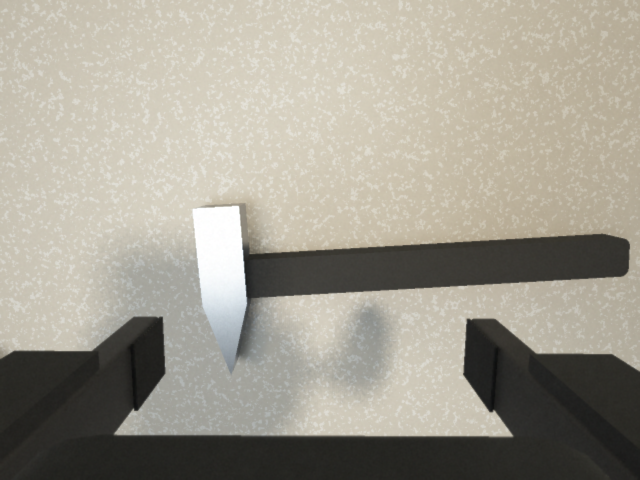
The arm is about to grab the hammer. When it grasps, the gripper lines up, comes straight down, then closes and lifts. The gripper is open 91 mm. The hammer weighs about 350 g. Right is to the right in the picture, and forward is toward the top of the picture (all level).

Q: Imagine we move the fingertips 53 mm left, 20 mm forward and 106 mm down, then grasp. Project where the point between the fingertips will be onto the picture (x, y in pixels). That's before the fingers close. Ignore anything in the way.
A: (214, 232)

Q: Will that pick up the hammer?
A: Yes
